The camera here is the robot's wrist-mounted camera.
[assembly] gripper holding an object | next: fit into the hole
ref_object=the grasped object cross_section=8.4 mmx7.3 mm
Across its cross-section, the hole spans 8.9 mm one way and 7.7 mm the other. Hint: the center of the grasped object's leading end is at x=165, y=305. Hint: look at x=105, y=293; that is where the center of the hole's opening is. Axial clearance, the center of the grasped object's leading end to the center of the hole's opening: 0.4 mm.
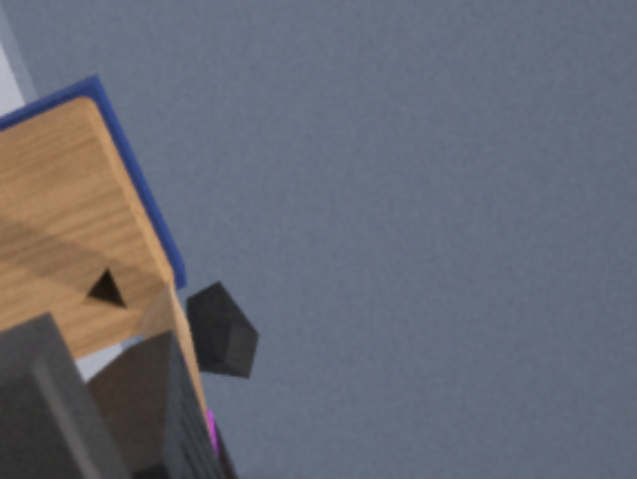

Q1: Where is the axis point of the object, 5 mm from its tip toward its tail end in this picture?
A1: x=167, y=316
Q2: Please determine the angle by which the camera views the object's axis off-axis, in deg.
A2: 20.8 degrees
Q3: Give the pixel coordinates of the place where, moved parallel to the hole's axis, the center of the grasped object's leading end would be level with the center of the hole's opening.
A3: x=165, y=305
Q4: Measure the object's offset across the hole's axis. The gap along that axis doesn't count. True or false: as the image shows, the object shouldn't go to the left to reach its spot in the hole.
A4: False
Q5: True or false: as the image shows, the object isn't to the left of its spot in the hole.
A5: True
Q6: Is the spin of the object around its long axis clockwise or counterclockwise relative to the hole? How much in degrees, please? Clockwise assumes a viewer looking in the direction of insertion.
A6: 0.0 degrees
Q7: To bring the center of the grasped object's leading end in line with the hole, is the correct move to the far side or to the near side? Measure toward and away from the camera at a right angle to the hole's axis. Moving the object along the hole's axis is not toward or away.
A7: Near side
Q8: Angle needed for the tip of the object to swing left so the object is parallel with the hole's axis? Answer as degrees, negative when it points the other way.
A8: -1.7
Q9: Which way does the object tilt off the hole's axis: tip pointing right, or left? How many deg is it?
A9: Left, 1.7 degrees
